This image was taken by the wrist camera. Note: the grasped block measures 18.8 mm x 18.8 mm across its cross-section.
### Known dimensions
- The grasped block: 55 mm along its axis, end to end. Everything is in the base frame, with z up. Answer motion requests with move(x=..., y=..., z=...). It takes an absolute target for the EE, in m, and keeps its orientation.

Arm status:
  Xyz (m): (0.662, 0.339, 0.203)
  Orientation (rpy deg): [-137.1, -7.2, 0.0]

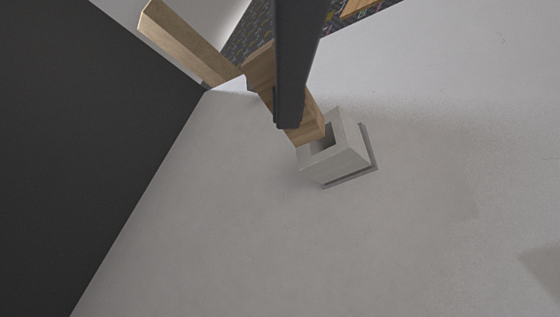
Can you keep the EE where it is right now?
move(x=0.662, y=0.339, z=0.203)
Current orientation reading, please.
[-137.1, -7.2, 0.0]
